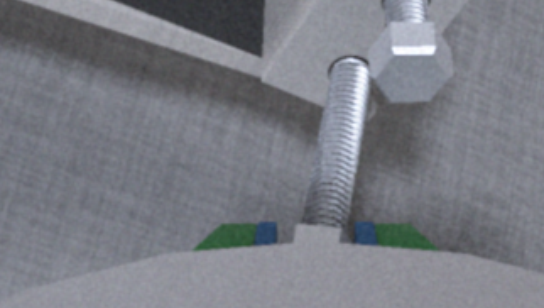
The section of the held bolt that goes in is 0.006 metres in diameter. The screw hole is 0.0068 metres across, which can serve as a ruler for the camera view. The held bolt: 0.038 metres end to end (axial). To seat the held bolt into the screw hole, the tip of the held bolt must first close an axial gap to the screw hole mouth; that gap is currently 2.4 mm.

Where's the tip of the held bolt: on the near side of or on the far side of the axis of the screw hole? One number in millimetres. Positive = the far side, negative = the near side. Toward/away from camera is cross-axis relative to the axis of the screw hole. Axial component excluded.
-2.1
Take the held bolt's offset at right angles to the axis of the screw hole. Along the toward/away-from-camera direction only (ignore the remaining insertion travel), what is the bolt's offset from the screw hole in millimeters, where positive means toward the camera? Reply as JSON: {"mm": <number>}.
{"mm": 2.1}
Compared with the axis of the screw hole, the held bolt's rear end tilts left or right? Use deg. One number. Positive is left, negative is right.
+8
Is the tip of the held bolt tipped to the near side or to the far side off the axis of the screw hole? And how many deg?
1° to the far side
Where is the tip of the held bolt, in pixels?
(352, 73)
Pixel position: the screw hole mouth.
(350, 73)
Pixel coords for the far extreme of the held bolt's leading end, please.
(352, 88)
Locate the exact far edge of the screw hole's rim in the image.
(351, 90)
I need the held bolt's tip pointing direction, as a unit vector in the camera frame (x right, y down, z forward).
[0.14, -0.77, 0.62]
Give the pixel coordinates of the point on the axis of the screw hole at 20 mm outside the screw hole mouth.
(353, 174)
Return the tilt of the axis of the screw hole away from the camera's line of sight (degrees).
42
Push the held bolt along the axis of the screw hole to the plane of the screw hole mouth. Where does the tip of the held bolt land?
(351, 62)
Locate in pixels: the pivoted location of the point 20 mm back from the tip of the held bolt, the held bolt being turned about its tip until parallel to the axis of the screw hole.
(355, 176)
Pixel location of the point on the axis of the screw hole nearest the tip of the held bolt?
(351, 84)
